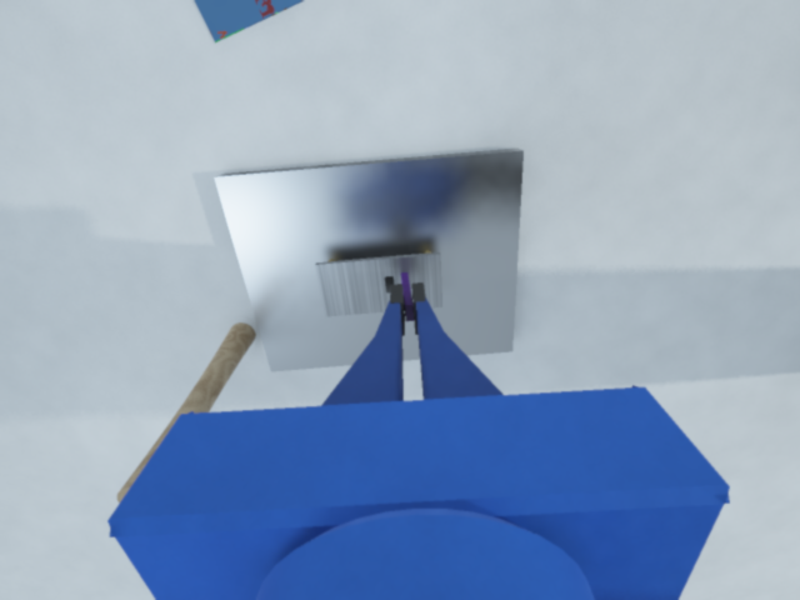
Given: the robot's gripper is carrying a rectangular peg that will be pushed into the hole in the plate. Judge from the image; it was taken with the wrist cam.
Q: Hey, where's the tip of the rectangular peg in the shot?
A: (404, 279)

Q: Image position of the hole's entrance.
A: (389, 284)

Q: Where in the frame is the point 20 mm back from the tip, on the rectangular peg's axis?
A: (407, 297)

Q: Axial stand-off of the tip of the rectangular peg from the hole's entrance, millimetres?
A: 1.1 mm

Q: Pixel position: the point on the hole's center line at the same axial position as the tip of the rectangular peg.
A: (389, 285)

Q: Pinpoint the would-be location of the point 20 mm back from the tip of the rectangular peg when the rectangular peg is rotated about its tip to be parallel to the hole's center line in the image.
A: (406, 297)

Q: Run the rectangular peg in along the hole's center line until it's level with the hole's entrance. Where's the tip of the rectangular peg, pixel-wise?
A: (404, 278)

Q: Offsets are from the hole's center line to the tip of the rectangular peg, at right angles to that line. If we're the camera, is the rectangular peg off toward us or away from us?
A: toward us

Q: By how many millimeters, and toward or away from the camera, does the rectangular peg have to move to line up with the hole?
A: 2.9 mm away from the camera.

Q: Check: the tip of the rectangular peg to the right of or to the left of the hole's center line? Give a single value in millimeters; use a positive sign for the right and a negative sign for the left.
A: 7.5

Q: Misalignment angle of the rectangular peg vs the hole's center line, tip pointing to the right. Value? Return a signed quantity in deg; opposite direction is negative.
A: -2
